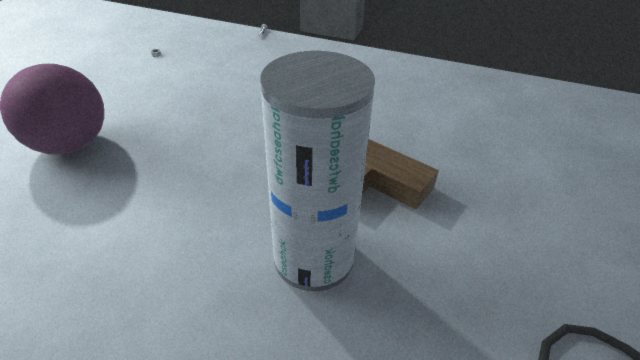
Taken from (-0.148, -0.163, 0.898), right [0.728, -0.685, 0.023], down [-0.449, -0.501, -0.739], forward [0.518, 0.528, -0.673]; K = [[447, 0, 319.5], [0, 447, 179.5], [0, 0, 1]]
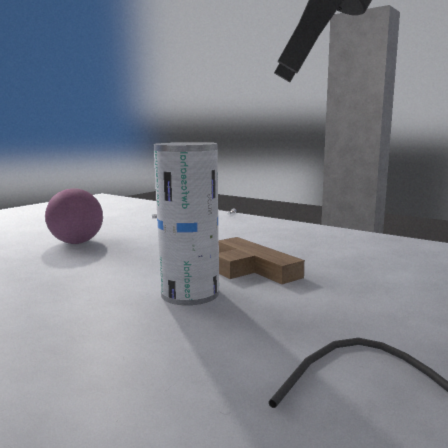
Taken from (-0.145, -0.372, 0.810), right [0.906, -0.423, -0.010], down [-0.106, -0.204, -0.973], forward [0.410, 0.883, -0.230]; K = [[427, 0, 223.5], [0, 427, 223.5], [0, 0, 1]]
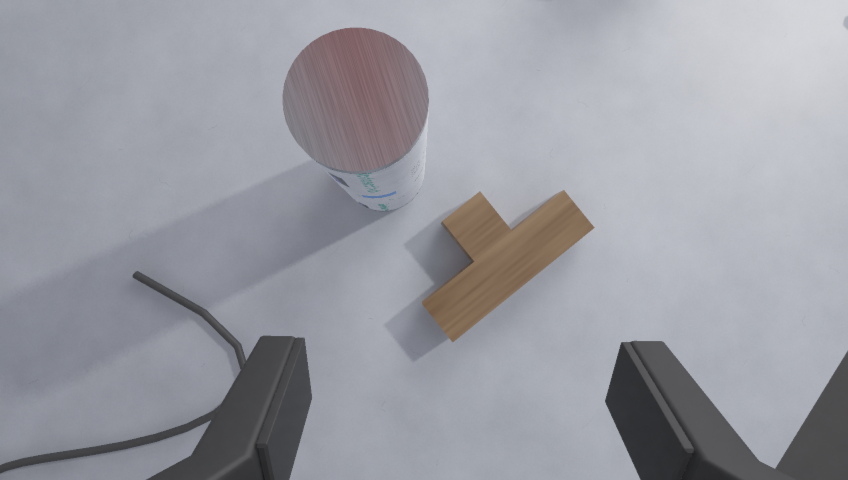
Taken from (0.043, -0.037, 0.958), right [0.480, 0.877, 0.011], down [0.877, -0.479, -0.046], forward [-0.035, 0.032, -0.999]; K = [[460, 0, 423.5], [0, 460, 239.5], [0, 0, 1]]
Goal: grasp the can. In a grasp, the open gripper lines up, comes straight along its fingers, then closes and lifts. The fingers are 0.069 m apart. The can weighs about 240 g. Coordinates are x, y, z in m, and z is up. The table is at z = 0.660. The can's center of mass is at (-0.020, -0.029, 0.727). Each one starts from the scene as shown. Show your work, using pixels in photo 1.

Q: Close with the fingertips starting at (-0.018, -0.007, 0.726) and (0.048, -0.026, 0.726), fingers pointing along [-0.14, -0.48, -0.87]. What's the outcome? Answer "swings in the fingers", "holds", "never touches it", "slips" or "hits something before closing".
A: Open fingertips: (292, 163) and (389, 133)
Their height above the table: 0.066 m
Way in: a finger hits the can at (288, 127).
Answer: hits something before closing

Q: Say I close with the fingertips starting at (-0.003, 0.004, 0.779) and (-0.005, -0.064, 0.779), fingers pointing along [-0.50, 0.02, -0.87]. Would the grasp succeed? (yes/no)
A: Open fingertips: (298, 68) and (392, 125)
Their height above the table: 0.119 m
Way in: clear.
The fingers overlap it by 0.018 m from their tips.
Width at the pads: 0.049 m
Once gripped, the pads press on it about 20° from head-on.
Weight: about 240 g
Center of mass: (315, 183)
The pads can hold that.
Answer: yes

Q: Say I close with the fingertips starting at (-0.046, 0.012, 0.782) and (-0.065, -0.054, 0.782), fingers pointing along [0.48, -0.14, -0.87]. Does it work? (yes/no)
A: Open fingertips: (222, 84) and (276, 165)
Their height above the table: 0.122 m
Way in: clear.
Between the pads: nothing. They close 0.003 m to the side of it.
Answer: no
